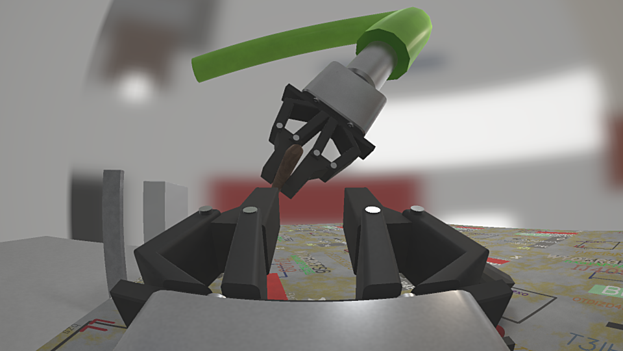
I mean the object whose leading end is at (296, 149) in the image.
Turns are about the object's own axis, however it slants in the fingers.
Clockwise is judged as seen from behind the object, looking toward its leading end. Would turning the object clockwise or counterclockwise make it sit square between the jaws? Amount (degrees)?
9° clockwise
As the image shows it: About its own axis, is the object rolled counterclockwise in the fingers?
no
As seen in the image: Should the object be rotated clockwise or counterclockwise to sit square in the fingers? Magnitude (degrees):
9° counterclockwise
